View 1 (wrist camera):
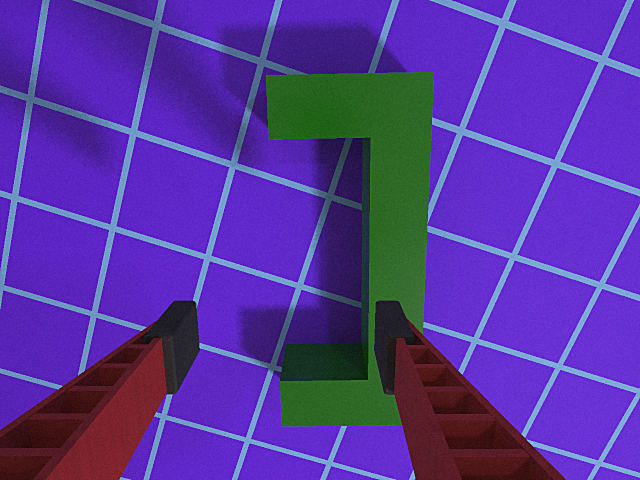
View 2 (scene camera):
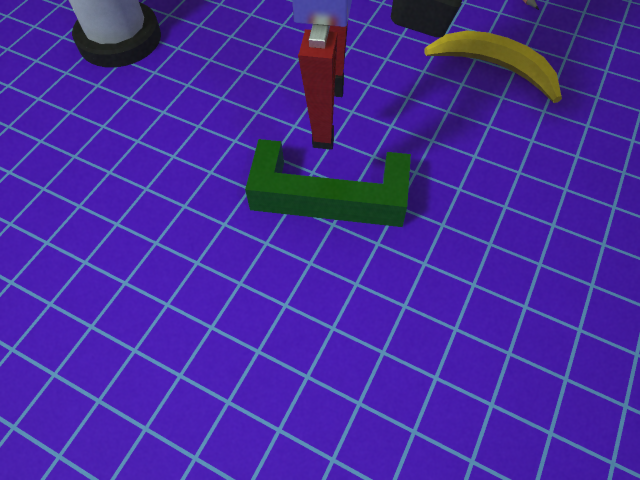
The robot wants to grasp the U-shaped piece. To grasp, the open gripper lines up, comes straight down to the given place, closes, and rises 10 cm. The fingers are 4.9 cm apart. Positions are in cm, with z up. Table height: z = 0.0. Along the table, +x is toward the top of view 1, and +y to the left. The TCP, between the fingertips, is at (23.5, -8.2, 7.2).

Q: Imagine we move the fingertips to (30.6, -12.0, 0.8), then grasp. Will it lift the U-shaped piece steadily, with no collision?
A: No.

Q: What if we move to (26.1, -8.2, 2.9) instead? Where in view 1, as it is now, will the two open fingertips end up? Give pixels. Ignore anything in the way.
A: (225, 206) and (363, 206)

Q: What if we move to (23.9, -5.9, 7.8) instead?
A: (104, 323) and (290, 323)

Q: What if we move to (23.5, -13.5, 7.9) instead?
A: (393, 338) and (580, 338)

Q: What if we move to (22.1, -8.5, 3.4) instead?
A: (235, 317) and (368, 317)
